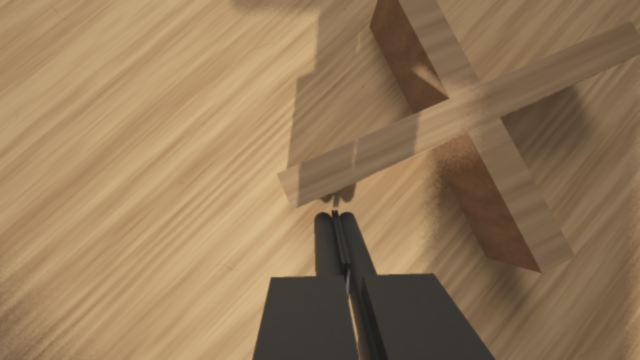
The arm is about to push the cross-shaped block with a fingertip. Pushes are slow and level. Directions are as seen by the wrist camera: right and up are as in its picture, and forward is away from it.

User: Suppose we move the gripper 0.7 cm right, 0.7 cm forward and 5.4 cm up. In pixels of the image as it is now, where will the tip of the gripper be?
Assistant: (348, 108)

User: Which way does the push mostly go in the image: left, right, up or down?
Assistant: up

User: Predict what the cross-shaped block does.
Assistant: It slides, and turns clockwise by about 25° (seen from above).

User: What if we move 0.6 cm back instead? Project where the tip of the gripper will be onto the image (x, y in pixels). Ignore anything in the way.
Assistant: (335, 228)

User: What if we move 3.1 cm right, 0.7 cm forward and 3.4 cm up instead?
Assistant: (399, 150)
